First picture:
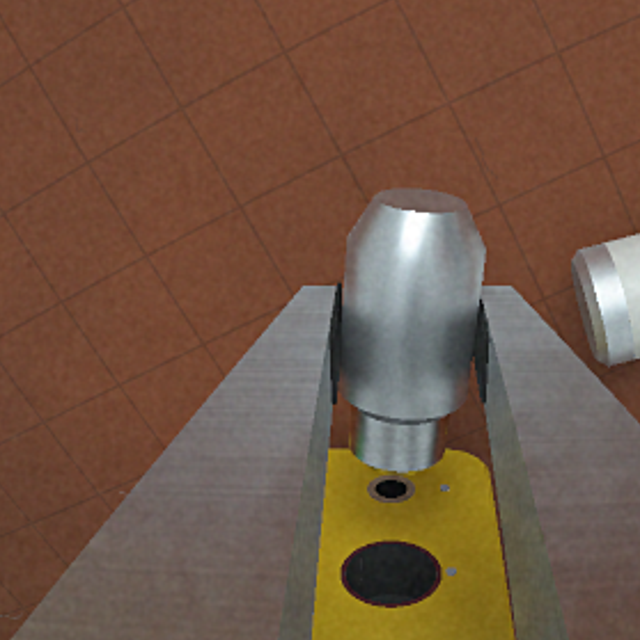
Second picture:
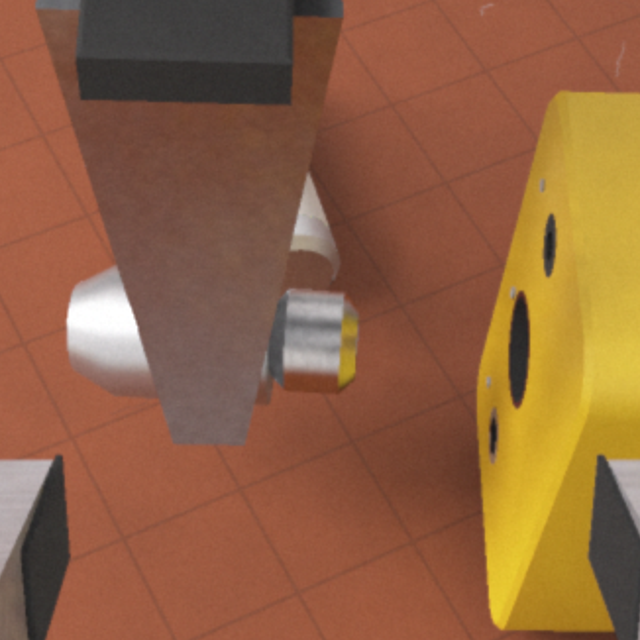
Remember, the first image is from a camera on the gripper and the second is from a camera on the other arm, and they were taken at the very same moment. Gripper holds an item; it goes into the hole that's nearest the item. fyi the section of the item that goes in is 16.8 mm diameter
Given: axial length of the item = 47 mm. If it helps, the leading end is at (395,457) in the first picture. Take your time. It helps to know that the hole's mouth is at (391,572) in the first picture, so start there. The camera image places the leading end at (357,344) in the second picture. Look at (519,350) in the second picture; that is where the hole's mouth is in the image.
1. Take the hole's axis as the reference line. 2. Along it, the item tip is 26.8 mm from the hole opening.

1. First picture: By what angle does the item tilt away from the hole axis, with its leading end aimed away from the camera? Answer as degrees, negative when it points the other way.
-3
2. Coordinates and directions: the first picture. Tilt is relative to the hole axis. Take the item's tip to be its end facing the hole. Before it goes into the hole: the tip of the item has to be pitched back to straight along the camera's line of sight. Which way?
Away from the lens
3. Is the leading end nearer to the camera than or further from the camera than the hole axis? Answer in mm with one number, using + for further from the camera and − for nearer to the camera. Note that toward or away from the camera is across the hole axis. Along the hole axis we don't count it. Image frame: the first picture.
0
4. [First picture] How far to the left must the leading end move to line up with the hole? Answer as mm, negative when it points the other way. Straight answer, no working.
1
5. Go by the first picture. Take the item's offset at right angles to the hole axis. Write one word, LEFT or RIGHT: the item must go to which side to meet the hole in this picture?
LEFT
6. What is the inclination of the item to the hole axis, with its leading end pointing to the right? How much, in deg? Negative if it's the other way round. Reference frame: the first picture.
-5
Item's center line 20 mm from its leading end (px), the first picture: (405,355)
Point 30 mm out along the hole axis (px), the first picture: (391,444)
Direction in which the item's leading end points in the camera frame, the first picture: [-0.08, 0.92, 0.39]
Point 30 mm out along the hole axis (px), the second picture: (337,346)
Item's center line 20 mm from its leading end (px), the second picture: (236,336)
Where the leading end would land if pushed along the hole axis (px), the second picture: (518,347)
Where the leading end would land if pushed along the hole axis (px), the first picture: (395,571)
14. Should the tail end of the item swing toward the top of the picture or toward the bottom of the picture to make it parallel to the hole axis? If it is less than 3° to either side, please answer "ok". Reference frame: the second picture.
ok
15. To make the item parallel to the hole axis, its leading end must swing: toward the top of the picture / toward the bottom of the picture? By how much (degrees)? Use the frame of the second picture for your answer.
2° up
